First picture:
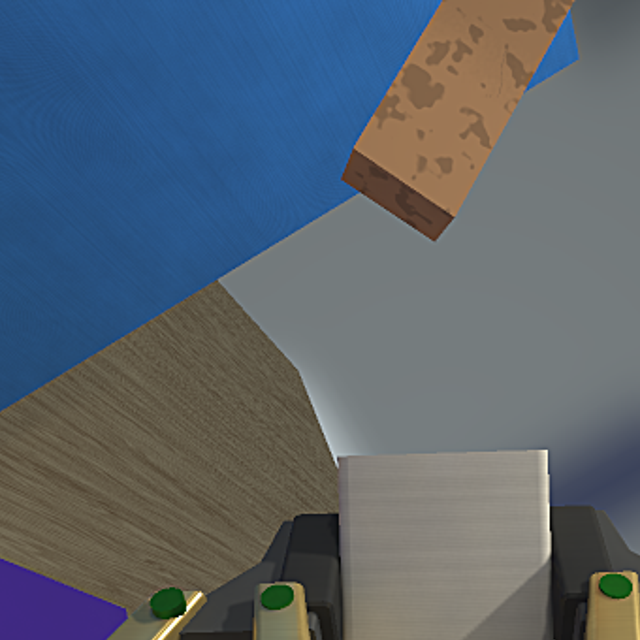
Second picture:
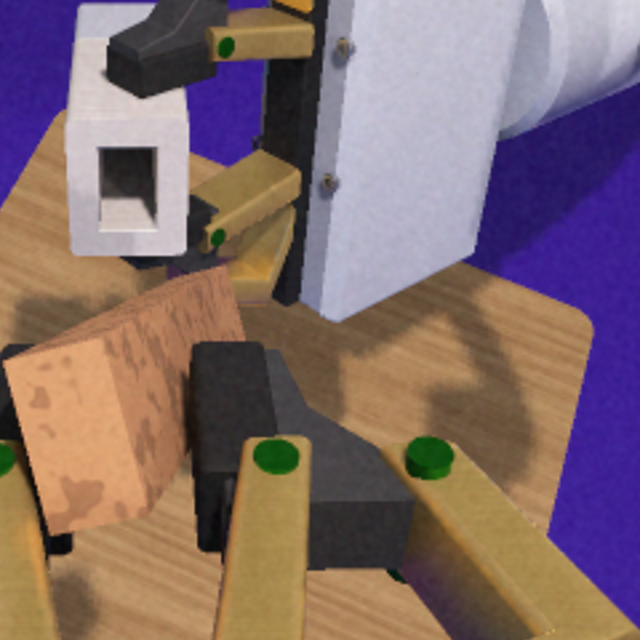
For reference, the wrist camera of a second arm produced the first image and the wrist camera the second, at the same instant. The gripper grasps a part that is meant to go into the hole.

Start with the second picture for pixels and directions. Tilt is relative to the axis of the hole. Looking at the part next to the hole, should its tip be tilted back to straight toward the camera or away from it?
Its tip should be tilted back toward the camera.

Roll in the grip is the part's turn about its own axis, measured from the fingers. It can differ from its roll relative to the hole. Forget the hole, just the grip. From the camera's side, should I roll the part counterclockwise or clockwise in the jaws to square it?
clockwise

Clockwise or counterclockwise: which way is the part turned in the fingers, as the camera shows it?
counterclockwise

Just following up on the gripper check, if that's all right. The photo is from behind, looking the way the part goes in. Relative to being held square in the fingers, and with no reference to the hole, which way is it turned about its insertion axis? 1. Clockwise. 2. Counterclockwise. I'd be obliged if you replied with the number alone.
2

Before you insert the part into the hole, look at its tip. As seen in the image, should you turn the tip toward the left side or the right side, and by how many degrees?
The left side, 10 degrees

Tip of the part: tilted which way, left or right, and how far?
10° to the right

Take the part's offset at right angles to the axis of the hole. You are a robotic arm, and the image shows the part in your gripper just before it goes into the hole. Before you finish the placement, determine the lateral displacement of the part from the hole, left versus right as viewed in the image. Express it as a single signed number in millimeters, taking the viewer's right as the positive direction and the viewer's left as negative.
+15 mm

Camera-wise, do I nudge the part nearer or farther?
nearer

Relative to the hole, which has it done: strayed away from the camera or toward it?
away

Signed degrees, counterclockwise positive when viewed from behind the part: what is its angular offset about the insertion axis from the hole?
+17
